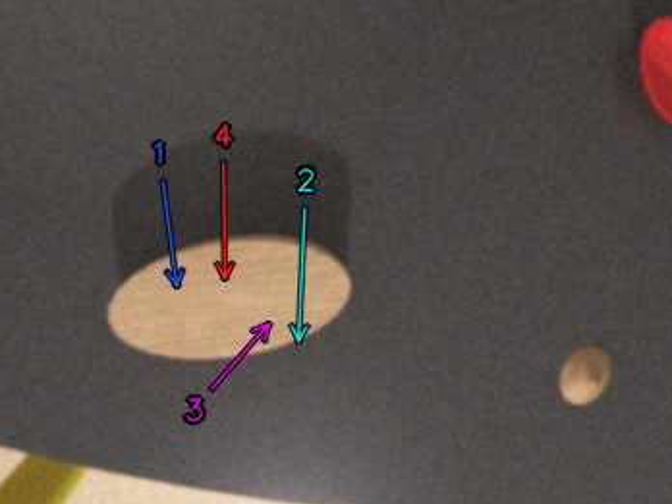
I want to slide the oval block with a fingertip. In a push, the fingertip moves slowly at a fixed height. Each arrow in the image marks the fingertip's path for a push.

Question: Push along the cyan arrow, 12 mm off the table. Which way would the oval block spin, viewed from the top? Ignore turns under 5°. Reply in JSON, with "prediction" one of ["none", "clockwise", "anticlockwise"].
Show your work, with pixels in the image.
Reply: The push goes from (304, 208) to (298, 341).
In the image, it goes mostly down.
The center of mass is at (227, 295).
The push's line passes right of the center of mass.
Pushing down, right of the center of mass, turns it clockwise.
Answer: {"prediction": "clockwise"}
